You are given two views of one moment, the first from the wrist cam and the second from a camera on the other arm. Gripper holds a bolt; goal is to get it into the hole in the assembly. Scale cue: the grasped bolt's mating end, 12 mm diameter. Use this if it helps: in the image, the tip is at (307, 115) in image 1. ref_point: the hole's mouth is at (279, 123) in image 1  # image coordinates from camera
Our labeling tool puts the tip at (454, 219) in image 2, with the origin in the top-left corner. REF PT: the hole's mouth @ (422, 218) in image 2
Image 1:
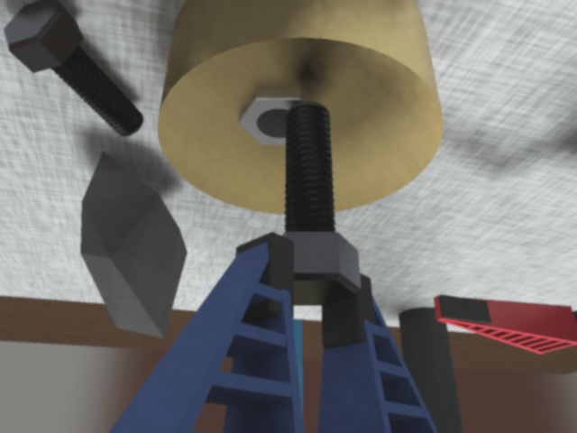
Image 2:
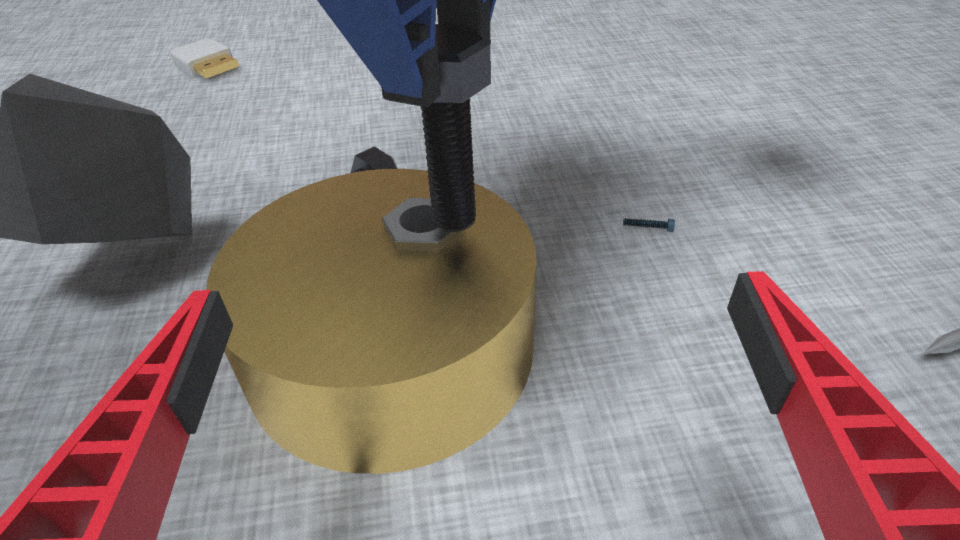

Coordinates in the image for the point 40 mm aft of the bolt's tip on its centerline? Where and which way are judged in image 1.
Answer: (310, 254)
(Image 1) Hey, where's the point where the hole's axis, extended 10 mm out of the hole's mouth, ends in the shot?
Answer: (278, 153)
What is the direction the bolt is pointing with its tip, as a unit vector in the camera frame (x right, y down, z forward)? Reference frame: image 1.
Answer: [0.00, -0.88, 0.47]
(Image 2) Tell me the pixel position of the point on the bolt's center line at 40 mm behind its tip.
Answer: (443, 78)
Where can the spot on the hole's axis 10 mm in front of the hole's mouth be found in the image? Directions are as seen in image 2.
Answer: (418, 188)
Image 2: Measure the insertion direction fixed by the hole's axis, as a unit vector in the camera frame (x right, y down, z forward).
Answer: [0.03, 0.74, 0.68]
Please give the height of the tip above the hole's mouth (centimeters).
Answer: 0.26 cm
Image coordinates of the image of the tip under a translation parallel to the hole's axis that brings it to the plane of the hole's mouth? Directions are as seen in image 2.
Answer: (455, 227)
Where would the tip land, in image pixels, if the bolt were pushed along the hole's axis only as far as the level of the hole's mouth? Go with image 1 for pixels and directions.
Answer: (307, 107)
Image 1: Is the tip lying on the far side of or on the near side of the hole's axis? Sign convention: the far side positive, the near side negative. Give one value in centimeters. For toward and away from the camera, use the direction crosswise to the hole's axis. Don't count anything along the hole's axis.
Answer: -0.66
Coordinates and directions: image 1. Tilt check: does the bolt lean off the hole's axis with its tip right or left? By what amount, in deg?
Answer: 0.0 degrees
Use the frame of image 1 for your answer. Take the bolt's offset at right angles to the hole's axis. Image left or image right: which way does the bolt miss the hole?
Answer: Image right
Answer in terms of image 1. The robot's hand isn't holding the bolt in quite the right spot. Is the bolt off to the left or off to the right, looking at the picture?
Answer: It's off to the right.
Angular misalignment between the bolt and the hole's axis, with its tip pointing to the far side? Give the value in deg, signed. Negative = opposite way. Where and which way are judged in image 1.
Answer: 0.0
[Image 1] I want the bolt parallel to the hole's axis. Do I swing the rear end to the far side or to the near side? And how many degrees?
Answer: 0.0 degrees
